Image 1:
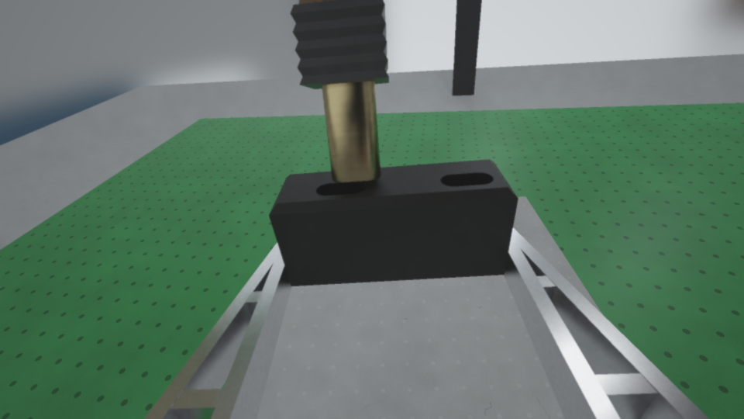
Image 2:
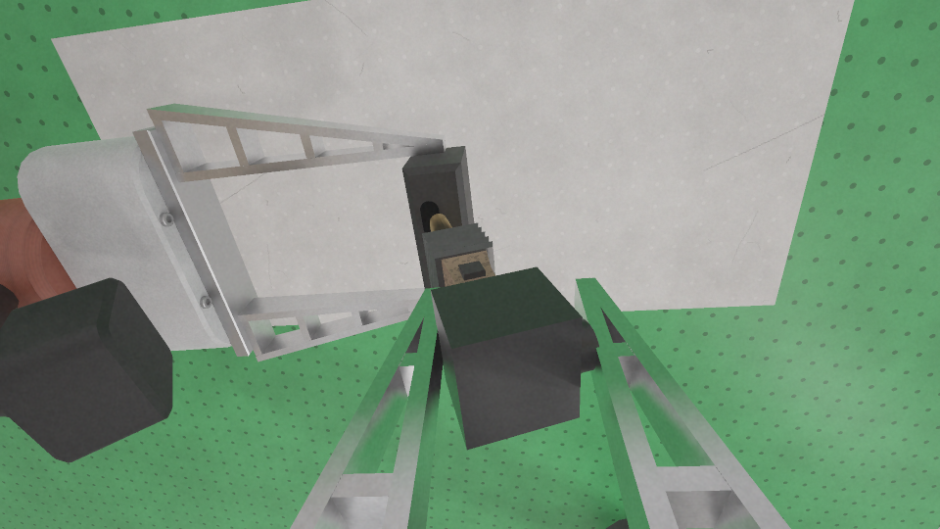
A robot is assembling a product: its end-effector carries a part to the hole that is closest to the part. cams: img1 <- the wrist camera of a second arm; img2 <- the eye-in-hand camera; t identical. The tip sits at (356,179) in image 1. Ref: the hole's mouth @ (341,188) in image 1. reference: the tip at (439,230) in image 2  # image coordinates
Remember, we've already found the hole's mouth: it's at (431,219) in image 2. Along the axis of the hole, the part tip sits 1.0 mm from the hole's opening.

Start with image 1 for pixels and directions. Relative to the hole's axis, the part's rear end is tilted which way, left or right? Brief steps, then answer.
Tip at (356,179)
30 mm back along its center line: (344,42)
If it were straight, that would be at (338,41)
The difference has a component of 6.7 px right
At about 4.9 px/mm, that's 6.7 / 4.9 = 1.4 mm
Its rear end leans asin(1.4 / 30) = 3° that way, so its tip points left
Answer: Right
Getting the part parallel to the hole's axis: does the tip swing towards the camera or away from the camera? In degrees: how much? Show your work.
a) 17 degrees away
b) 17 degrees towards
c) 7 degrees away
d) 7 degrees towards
If it were straight, the part would be seen about 62° from end-on
It's seen about 79° from end-on
Its rear end leans 79 - 62 = 17° away from the camera, so its tip points towards the camera
Answer: a
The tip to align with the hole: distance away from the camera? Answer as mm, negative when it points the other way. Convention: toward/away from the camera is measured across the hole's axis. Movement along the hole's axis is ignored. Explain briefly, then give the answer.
Image 1: tip at (356,179), hole at (341,188)
Image 2: tip at (439,230), hole at (431,219)
Let g be the gap along the axis, d the offset away from image 1's camera, and s the offset to the right in image 1
s ≈ 4.0 mm
In image 1 it looks 1.6 mm out along the axis: 0.87 g + 0.49 d - 0.01 s = 1.6
In image 2 it looks 3.7 mm across the axis (right is positive): 0.83 d + 0.56 s = 3.7
Solving: g = 0.9 mm, d = 1.8 mm
Answer: -1.8
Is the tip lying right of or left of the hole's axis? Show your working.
Tip at (356,179), hole at (341,188)
Gap along the axis ≈ 1.0 mm
Pushed straight in, it lands at (357,182)
Its miss has a component of 16.6 px right
Scale that way ≈ 4.16 px/mm
Offset = 16.6 / 4.16 = 4.0 mm
Answer: Right
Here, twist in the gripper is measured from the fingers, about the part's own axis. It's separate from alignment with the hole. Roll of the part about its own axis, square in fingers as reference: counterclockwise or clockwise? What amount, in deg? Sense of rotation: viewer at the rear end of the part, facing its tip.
0 degrees
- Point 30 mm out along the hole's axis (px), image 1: (319,50)
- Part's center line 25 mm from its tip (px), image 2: (457,264)
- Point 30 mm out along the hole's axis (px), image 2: (415,263)
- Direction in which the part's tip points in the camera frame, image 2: [-0.25, -0.43, 0.87]
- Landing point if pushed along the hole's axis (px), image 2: (439,229)
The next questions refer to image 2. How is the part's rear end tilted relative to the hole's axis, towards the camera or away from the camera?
Towards
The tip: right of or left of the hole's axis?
Right
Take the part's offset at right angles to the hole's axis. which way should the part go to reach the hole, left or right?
left
